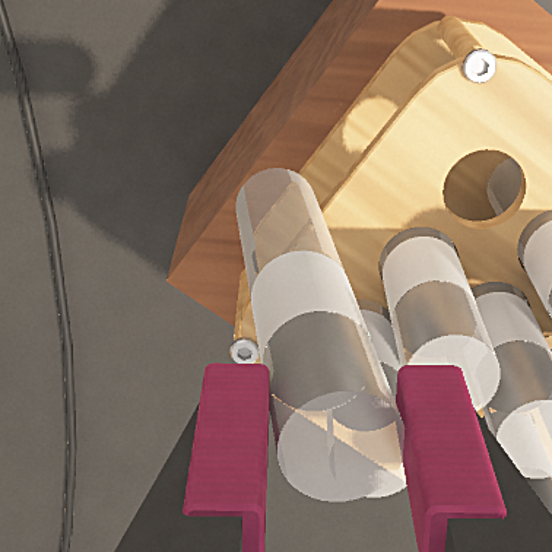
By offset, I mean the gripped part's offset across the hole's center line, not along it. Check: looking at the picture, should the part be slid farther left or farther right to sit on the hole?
Farther right
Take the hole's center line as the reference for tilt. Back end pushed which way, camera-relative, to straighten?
Toward the camera.
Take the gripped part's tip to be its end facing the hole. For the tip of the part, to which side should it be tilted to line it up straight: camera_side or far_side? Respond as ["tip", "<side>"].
["tip", "far_side"]
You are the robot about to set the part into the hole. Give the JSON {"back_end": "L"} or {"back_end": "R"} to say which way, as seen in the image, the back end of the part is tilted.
{"back_end": "R"}
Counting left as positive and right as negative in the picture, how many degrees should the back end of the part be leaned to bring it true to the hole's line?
6°
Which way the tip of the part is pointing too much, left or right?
It points too much to the left.
